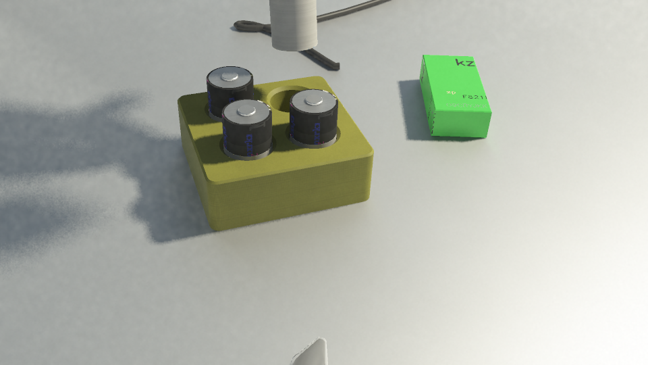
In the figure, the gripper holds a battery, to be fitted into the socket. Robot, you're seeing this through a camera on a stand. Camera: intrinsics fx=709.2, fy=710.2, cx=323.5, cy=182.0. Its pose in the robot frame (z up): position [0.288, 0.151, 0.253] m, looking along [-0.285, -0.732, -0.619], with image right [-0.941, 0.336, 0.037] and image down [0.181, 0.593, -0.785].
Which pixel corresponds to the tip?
(294, 45)

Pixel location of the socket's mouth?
(292, 98)

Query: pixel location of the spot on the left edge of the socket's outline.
(270, 98)

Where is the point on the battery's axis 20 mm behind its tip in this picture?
(293, 9)

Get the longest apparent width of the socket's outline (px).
45 px

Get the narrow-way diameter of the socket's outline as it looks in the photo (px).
24 px

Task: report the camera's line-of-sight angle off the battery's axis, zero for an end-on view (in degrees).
74°

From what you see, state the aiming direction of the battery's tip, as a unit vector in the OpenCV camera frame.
[0.03, 0.89, 0.46]

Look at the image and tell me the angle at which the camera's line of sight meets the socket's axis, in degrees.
58°

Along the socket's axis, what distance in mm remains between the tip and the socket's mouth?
31.1 mm

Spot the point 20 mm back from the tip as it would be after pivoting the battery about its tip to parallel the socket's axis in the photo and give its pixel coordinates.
(295, 12)

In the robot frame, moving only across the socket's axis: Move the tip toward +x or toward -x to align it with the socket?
+x

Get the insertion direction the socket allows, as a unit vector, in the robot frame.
[0.00, 0.00, -1.00]

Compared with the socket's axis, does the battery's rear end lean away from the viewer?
yes

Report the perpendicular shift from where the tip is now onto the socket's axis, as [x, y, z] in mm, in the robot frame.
[3.1, 6.8, 0.0]

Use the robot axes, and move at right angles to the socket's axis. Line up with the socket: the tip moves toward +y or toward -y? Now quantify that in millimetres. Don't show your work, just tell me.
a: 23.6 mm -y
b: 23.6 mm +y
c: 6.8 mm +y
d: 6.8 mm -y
c

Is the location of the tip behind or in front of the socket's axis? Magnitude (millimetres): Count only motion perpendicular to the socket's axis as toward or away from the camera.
behind, 7.4 mm

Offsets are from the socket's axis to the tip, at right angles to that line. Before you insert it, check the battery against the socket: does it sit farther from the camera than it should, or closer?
Farther

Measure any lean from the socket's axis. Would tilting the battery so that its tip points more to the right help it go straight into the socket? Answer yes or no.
no

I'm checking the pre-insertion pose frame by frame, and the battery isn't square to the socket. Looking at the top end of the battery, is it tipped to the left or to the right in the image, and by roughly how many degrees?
To the left, about 3°
